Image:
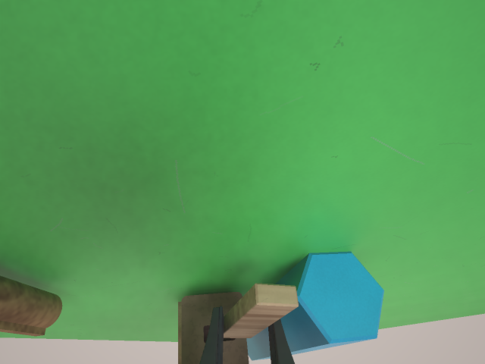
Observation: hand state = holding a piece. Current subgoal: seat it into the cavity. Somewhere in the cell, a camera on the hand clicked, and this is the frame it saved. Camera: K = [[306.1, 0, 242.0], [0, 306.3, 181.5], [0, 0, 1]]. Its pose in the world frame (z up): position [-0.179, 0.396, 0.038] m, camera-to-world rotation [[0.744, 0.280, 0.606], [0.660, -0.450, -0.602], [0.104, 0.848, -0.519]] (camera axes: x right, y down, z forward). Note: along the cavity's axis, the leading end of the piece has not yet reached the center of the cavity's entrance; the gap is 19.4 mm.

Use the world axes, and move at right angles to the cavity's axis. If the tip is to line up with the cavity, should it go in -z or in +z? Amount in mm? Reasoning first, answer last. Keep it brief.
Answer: Move right ≈ -5.5 mm, along [0.83, 0.56, 0.10]
Move down in the image ≈ -0.8 mm, along [-0.09, -0.06, 0.99]
z: -5.5 × 0.1 + -0.8 × 0.99 = -1.3 mm
Final answer: -z, 1.3 mm
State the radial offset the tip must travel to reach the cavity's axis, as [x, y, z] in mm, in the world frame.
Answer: [-4.5, -3.0, -1.3]
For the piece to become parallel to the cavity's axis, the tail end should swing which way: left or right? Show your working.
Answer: Tip at (235, 329)
30 mm back along its center line: (257, 310)
If it were straight, that would be at (244, 319)
The difference has a component of 13.9 px right
At about 2.73 px/mm, that's 13.9 / 2.73 = 5.1 mm
Its tail end leans asin(5.1 / 30) = 10° that way, so its tip points left
Final answer: left
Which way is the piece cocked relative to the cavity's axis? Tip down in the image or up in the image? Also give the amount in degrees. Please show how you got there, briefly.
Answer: Tip at (235, 329)
30 mm back along its center line: (257, 310)
If it were straight, that would be at (244, 319)
The difference has a component of 9.1 px up in the image
At about 2.98 px/mm, that's 9.1 / 2.98 = 3.1 mm
Its tail end leans asin(3.1 / 30) = 6° that way, so its tip points down in the image
Final answer: down, 6 degrees
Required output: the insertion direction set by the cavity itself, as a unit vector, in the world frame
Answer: [0.56, -0.83, 0.00]
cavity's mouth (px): (219, 332)
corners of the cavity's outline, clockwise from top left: (203, 325), (234, 322), (235, 340), (204, 343)
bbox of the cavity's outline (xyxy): [203, 322, 235, 343]
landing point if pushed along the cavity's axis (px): (230, 334)
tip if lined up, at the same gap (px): (222, 327)
